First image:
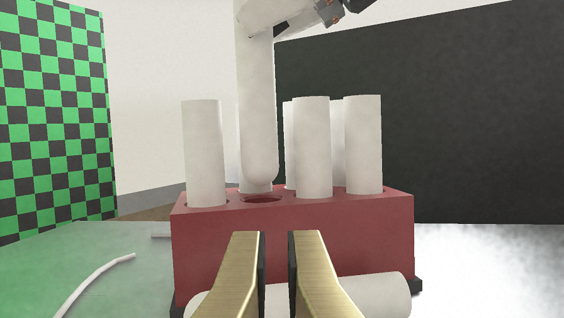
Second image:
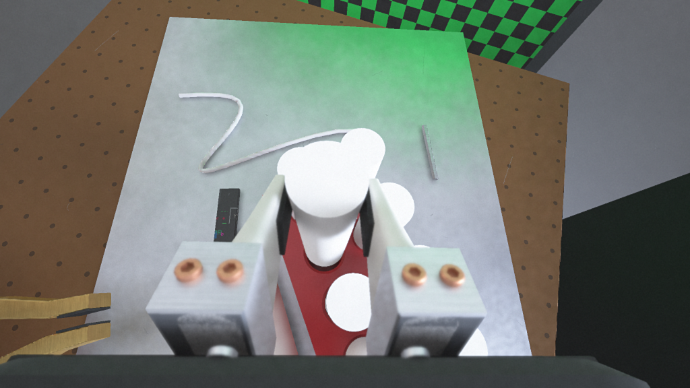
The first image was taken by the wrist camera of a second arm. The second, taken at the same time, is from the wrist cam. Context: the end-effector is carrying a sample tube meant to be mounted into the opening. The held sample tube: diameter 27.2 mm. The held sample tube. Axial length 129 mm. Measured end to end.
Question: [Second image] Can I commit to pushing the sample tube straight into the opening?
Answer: Yes. It's lined up and straight, so push it straight in.
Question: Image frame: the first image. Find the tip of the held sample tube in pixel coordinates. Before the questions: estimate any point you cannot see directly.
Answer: (261, 185)
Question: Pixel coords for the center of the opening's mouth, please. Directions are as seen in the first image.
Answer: (261, 198)
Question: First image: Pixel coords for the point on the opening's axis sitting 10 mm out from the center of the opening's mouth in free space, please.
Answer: (261, 184)
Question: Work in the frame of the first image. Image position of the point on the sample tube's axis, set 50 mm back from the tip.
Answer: (257, 115)
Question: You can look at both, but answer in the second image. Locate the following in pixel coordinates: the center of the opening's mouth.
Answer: (324, 252)
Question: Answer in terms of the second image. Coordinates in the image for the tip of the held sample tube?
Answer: (324, 249)
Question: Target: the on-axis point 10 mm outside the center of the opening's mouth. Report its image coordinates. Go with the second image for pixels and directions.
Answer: (324, 249)
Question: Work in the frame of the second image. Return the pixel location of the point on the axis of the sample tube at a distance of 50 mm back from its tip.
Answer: (325, 234)
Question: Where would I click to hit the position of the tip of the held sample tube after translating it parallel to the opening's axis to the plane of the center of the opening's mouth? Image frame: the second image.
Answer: (324, 252)
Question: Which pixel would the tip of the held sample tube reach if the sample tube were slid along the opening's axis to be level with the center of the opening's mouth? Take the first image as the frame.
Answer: (261, 198)
